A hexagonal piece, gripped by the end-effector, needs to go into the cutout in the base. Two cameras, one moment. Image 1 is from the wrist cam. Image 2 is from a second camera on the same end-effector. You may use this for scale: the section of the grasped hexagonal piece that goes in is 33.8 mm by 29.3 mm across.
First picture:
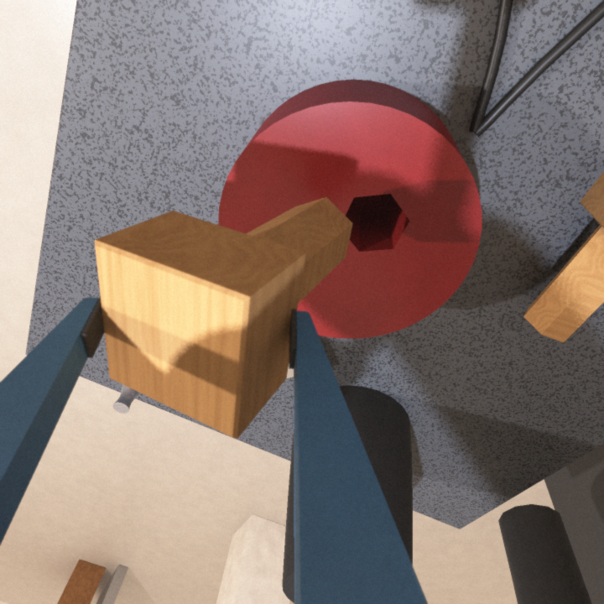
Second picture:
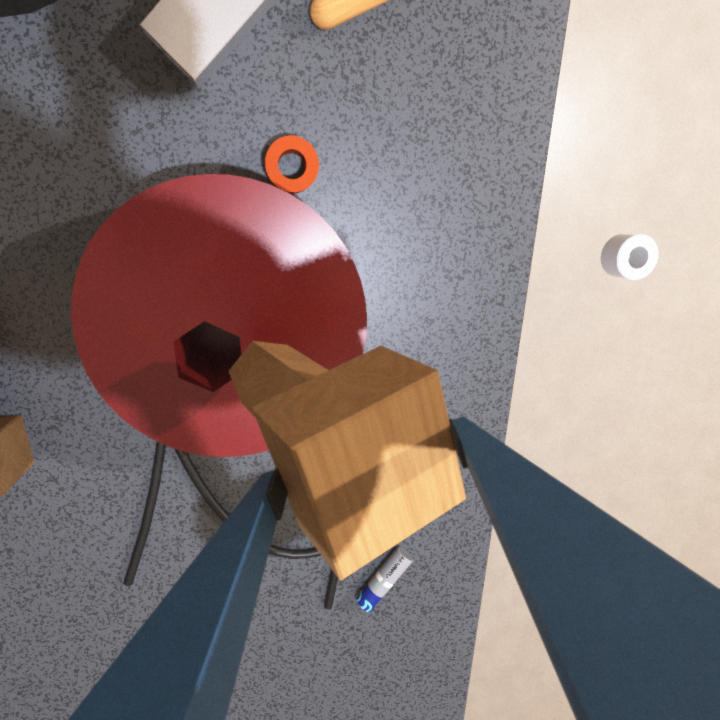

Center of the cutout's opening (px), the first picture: [374, 224]
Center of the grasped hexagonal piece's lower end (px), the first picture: [320, 231]
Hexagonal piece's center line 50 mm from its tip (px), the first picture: [270, 269]
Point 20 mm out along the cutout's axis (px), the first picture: [374, 241]
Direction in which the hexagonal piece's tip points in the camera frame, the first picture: [0.42, -0.41, 0.81]
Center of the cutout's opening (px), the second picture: [208, 357]
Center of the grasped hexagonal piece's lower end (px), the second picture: [264, 373]
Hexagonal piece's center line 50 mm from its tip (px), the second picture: [308, 409]
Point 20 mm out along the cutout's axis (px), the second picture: [203, 368]
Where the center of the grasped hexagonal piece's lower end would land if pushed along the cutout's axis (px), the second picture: [266, 354]
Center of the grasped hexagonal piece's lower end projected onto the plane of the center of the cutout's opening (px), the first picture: [325, 202]
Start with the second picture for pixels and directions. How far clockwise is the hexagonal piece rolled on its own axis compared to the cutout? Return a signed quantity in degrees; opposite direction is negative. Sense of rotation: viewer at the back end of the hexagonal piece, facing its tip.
-15
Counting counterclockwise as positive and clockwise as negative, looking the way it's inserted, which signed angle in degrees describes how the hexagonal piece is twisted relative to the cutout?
15°
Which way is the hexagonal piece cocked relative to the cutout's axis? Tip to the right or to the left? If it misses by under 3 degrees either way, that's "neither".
Left
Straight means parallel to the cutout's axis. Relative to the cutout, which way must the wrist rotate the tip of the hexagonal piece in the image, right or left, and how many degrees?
Right, 19 degrees
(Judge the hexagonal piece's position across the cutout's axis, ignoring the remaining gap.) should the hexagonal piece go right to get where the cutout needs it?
no
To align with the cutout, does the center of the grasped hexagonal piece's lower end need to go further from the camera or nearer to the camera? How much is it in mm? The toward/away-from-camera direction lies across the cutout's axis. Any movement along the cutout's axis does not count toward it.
Further, 9.2 mm
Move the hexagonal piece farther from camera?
Yes
